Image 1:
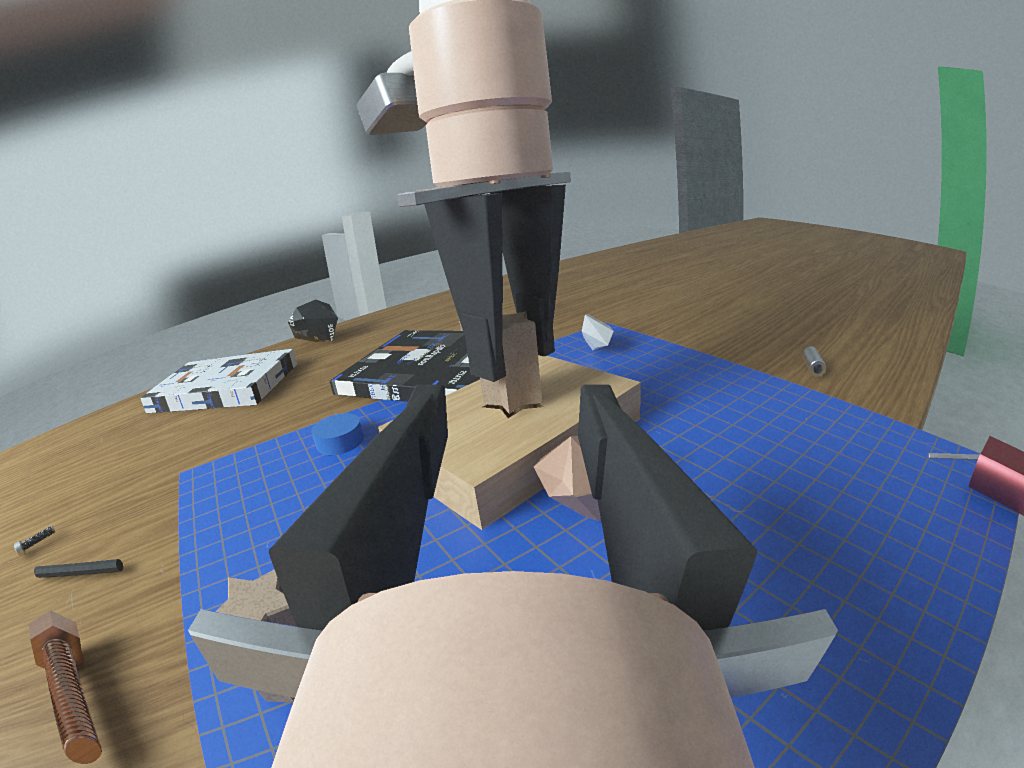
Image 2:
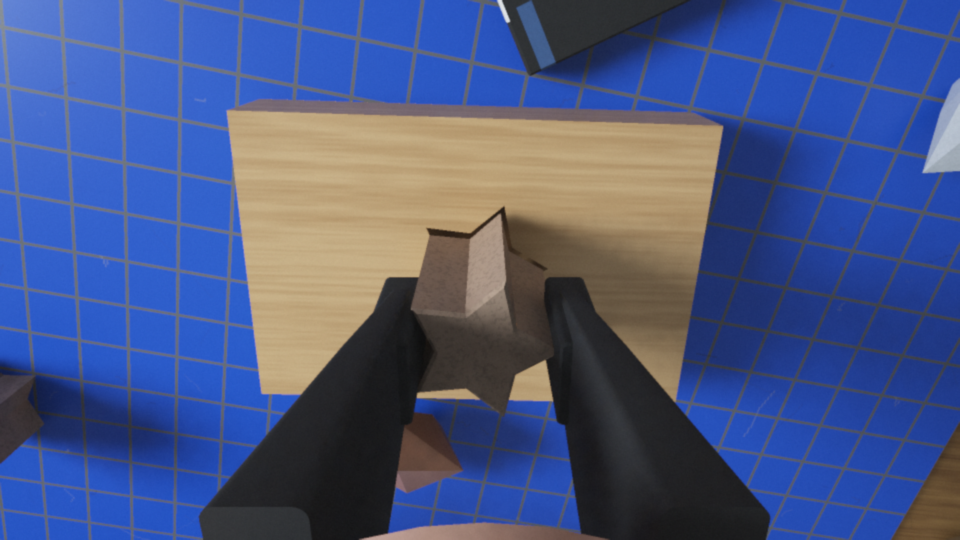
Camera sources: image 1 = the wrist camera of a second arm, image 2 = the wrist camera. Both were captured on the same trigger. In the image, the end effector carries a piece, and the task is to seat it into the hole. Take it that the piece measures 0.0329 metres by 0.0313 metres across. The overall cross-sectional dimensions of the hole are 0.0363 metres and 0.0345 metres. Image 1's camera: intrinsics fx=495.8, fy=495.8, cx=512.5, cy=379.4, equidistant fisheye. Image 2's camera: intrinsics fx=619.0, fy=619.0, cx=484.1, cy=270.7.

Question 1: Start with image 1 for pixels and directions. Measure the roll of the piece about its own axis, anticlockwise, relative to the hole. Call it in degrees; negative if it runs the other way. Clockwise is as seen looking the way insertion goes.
2
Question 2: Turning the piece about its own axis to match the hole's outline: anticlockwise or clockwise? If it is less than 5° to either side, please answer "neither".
neither
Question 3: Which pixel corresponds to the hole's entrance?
(514, 402)
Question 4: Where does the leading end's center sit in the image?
(514, 400)
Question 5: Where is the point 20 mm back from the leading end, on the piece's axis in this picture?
(510, 367)
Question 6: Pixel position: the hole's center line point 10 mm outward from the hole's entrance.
(512, 386)
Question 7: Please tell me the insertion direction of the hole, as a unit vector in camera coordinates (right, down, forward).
[0.10, 0.91, 0.41]
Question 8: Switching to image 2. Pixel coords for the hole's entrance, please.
(480, 267)
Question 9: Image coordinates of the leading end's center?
(480, 268)
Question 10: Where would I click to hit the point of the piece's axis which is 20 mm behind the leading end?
(480, 298)
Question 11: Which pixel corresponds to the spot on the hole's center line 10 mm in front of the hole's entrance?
(480, 280)
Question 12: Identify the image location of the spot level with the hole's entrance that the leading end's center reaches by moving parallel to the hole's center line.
(480, 267)
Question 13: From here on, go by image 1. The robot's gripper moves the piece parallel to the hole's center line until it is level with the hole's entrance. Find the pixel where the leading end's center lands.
(514, 402)
